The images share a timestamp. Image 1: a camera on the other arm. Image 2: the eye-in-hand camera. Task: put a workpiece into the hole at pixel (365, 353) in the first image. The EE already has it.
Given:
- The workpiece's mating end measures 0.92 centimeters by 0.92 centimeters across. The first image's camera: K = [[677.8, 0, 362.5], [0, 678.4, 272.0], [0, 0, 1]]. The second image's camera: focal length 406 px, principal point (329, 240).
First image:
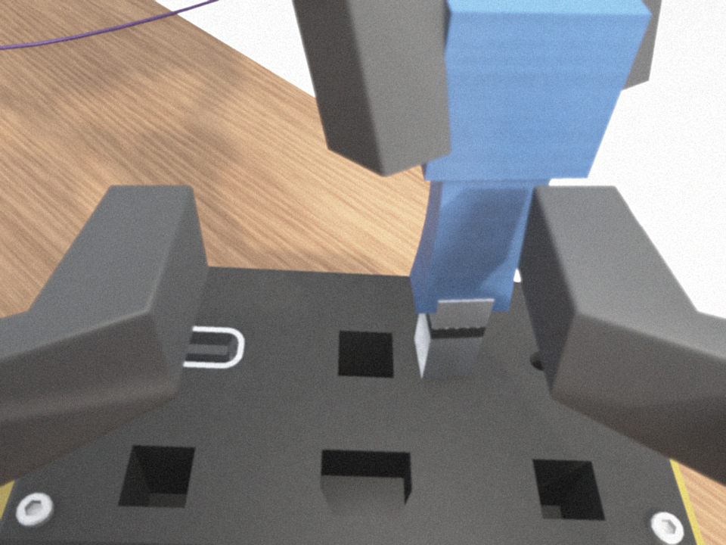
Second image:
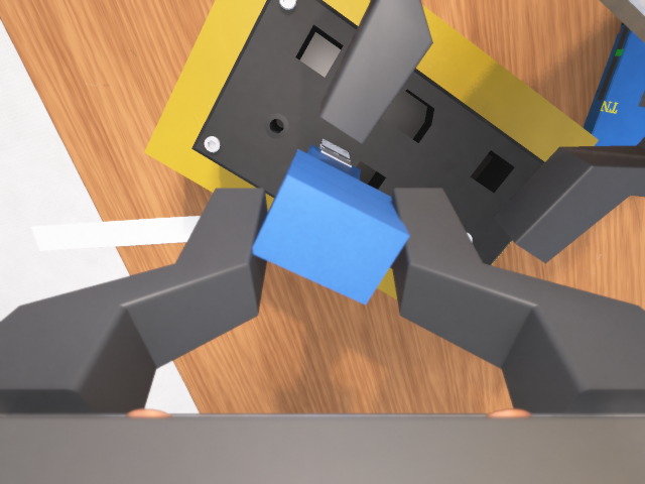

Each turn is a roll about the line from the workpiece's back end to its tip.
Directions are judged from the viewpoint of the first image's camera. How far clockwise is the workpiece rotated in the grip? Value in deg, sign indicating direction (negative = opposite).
27
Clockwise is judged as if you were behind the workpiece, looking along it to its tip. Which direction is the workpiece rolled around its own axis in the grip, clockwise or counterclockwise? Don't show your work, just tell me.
Clockwise
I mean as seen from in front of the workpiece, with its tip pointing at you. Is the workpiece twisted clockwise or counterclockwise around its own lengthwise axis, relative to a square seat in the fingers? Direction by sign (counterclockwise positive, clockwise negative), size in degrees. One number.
27
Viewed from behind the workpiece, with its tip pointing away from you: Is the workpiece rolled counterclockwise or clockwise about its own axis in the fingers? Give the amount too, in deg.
27° clockwise
